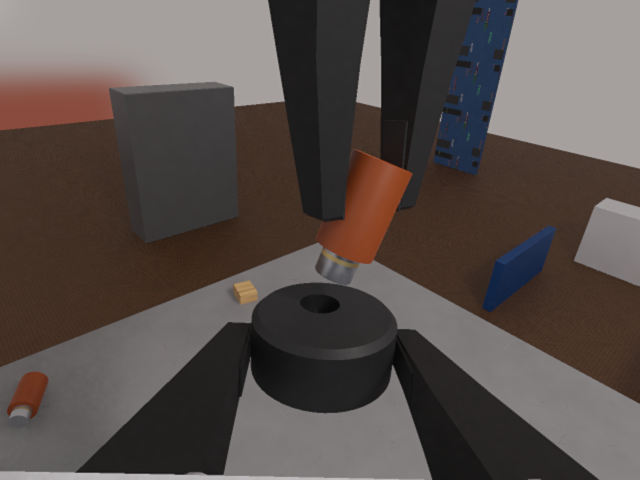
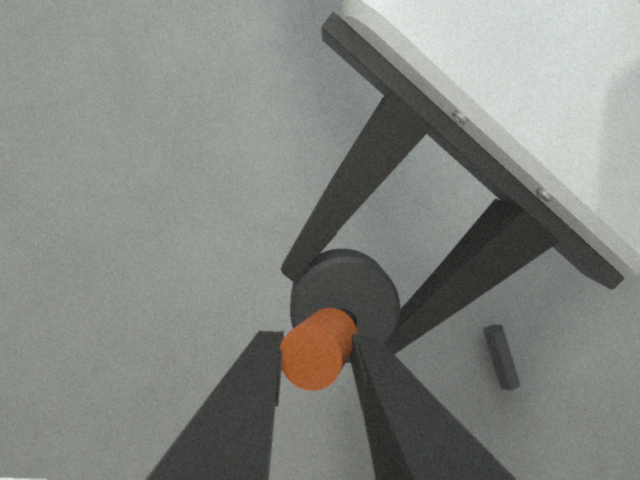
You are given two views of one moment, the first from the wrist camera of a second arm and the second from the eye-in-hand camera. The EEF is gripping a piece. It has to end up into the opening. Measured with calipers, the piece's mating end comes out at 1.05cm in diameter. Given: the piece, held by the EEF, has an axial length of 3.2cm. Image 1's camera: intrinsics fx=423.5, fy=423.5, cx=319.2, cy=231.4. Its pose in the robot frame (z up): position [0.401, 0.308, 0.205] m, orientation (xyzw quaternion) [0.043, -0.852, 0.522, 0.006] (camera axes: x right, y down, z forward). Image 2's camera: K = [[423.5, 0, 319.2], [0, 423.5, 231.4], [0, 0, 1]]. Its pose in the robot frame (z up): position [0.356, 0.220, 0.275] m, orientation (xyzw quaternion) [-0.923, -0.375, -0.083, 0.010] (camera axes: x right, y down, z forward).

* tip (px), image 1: (332, 275)
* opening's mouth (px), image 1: (320, 303)
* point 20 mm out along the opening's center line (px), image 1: (325, 233)
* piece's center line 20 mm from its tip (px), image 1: (362, 206)
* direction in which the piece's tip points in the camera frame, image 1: [-0.38, 0.90, 0.22]
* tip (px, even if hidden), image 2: (335, 329)
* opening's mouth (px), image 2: (341, 323)
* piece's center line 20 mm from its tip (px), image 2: (321, 345)
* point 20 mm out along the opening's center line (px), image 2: (348, 348)
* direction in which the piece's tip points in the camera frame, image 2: [0.23, 0.01, 0.97]
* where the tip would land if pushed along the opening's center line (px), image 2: (333, 319)
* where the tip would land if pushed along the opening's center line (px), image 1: (330, 303)
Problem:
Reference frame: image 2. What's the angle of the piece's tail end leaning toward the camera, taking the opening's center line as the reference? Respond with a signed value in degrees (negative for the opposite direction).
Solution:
13
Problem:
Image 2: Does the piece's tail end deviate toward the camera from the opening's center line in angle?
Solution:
yes
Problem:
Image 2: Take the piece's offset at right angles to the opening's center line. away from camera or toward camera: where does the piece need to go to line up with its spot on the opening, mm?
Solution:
away from camera, 2.0 mm
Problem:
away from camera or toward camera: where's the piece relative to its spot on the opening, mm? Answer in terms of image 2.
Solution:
toward camera, 2.0 mm
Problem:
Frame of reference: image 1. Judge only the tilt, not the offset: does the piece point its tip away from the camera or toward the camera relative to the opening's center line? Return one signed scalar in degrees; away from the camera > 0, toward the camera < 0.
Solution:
-5
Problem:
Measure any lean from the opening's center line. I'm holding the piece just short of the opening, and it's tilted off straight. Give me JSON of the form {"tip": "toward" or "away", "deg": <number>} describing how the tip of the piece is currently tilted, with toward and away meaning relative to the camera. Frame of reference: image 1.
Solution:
{"tip": "toward", "deg": 5}
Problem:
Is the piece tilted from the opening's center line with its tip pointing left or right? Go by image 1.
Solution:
left
